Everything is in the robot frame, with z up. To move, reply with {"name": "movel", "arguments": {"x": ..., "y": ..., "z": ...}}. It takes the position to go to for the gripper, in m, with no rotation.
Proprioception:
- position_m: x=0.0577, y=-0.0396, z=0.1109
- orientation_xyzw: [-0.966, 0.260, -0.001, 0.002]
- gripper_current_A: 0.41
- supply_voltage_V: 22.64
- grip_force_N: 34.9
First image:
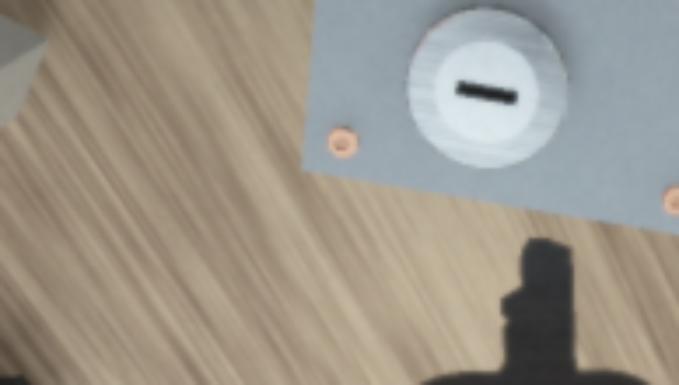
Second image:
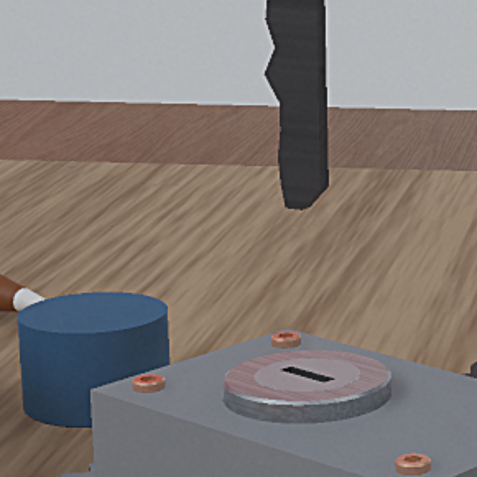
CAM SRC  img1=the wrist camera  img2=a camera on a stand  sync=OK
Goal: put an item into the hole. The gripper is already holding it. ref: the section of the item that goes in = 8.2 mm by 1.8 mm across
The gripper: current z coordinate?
0.1109 m
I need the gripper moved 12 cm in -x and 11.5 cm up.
{"name": "movel", "arguments": {"x": -0.0623, "y": -0.0396, "z": 0.2259}}
